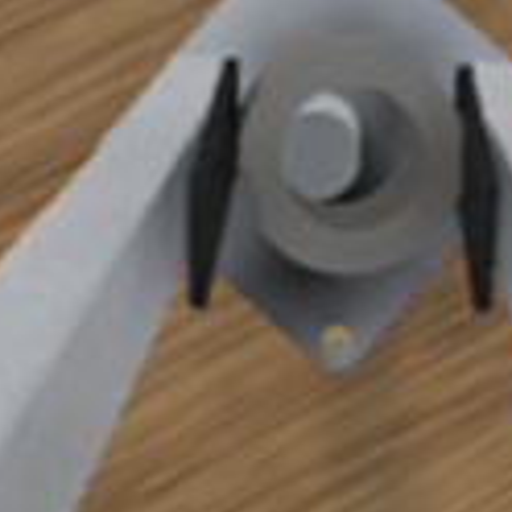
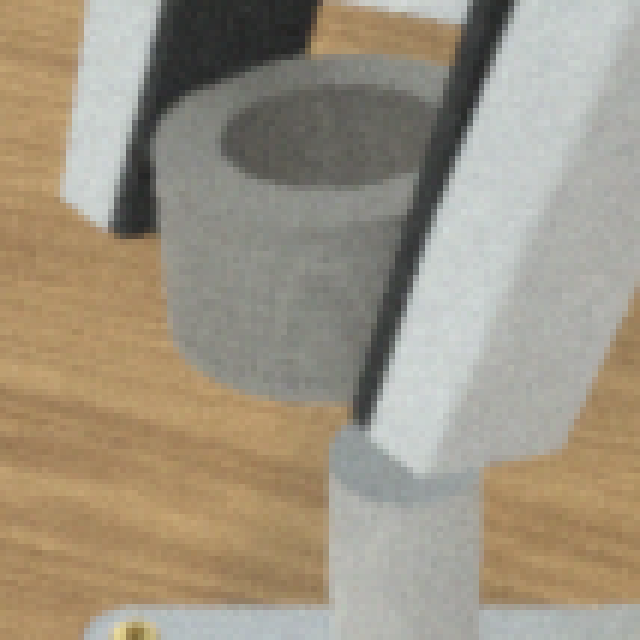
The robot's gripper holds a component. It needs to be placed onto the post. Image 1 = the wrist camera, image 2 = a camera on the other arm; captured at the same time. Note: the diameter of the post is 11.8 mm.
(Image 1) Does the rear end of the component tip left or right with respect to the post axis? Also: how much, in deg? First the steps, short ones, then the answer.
Leading end at (338, 138)
10 mm back along its center line: (348, 151)
If it were straight, that would be at (338, 146)
The difference has a component of 10.8 px right
At about 8.69 px/mm, that's 10.8 / 8.69 = 1.2 mm
Its rear end leans asin(1.2 / 10) = 7° that way, so its leading end points left
Answer: Right, 7°
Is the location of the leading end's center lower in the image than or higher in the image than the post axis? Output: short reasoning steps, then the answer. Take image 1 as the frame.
Leading end at (338, 138), post at (316, 155)
Gap along the axis ≈ 13.5 mm
Pushed straight on, it lands at (339, 129)
Its miss has a component of 25.5 px up in the image
Scale that way ≈ 7.58 px/mm
Offset = 25.5 / 7.58 = 3.4 mm
Answer: Higher
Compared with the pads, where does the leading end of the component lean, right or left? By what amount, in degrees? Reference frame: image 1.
Left, 7°
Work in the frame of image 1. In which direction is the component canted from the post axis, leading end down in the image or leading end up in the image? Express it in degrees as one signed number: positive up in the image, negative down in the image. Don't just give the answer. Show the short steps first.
Leading end at (338, 138)
10 mm back along its center line: (348, 151)
If it were straight, that would be at (338, 146)
The difference has a component of 5.4 px down in the image
At about 8.82 px/mm, that's 5.4 / 8.82 = 0.6 mm
Its rear end leans asin(0.6 / 10) = 3° that way, so its leading end points up in the image
Answer: 3
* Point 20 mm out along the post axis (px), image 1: (312, 172)
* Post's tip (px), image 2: (405, 455)
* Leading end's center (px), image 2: (343, 314)
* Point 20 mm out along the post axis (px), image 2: (406, 242)
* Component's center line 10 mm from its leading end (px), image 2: (337, 191)
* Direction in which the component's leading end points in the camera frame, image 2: [0.07, 0.79, 0.61]
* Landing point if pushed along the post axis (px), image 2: (345, 455)
